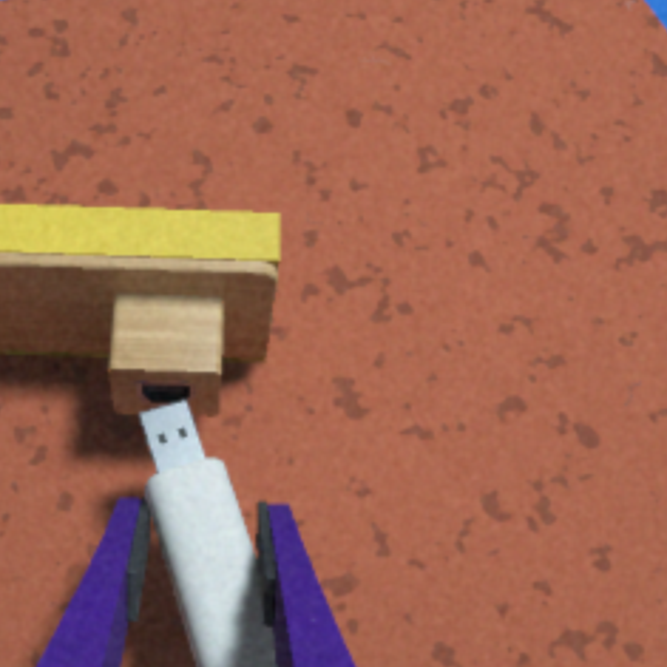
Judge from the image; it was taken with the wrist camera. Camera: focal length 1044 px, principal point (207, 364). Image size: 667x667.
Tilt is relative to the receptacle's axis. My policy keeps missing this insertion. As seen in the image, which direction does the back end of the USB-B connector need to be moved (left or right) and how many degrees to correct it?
Left, 19 degrees
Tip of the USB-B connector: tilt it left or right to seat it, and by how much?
Right by 19°
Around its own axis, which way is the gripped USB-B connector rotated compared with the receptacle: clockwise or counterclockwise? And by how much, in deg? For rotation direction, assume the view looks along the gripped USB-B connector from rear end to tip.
Unclear from this view: probably between 16 degrees clockwise and 13 degrees counterclockwise. A closer look or another angle would help.
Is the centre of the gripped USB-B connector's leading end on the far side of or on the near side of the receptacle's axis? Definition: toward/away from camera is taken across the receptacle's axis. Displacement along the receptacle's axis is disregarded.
near side
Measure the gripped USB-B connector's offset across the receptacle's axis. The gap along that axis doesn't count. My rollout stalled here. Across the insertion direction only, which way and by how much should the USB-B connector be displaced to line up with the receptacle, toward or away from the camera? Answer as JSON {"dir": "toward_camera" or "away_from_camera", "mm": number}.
{"dir": "away_from_camera", "mm": 4.5}
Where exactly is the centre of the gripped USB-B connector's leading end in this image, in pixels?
(163, 414)
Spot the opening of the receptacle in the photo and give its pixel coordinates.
(165, 393)
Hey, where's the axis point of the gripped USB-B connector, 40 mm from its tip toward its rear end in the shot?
(235, 639)
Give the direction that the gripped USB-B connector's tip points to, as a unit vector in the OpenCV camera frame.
[-0.30, -0.85, 0.42]
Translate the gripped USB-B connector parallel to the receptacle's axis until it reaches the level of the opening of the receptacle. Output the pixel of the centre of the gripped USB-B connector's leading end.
(165, 382)
